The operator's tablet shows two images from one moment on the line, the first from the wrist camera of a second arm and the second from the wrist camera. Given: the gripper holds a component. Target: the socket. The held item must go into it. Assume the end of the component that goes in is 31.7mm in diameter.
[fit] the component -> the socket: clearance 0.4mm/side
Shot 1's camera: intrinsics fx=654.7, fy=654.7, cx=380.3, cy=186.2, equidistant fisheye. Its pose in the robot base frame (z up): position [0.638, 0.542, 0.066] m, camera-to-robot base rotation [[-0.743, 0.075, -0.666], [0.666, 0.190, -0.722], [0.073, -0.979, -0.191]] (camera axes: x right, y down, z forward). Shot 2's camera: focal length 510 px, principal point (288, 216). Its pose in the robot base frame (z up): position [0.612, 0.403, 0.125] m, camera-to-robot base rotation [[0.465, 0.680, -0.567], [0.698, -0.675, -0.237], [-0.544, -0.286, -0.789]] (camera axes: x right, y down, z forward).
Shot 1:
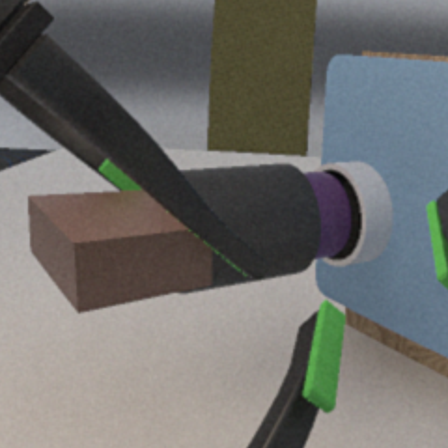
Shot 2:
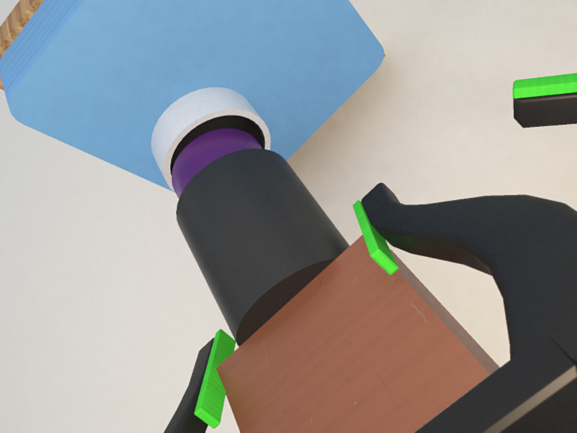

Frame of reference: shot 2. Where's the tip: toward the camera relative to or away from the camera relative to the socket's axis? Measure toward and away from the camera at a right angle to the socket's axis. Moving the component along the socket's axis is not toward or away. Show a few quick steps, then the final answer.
Shot 2: tip at (216, 166), socket at (219, 158)
Shot 1: tip at (325, 214), socket at (332, 215)
Let g be the gap along the axis, d the offset away from shot 2's camera, and s the offset to the right in shot 2
s ≈ -2.3 mm
In shot 2 it looks 1.6 mm out along the axis: 0.72 g + 0.7 d + 0.01 s = 1.6
In shot 1 it looks -0.7 mm across the axis (down is positive): 0.78 d + 0.62 s = -0.7
Solving: g = 1.3 mm, d = 0.9 mm
Answer: away

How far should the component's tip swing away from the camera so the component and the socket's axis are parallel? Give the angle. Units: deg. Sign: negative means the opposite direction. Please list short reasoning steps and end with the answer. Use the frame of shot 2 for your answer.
Tip at (216, 166)
50 mm back along its center line: (285, 279)
If it were straight, that would be at (285, 279)
The difference has a component of 0.0 px toward the camera
At about 1.76 px/mm, that's 0.0 / 1.76 = 0.0 mm
Its tail end leans asin(0.0 / 50) = 0° that way
Answer: 0

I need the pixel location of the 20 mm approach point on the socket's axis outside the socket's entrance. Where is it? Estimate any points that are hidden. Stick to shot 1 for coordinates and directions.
(286, 220)

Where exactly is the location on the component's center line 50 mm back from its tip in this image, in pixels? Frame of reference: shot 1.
(202, 229)

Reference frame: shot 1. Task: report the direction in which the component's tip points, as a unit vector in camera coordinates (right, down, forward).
[0.74, -0.07, 0.67]

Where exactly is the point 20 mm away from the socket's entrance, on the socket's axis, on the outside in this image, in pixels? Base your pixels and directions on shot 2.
(244, 197)

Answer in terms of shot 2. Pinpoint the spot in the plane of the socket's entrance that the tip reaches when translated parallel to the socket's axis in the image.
(214, 163)

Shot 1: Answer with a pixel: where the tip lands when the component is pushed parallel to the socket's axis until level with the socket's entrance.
(328, 213)

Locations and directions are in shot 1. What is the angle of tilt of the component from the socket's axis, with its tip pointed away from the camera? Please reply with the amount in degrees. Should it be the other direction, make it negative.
0
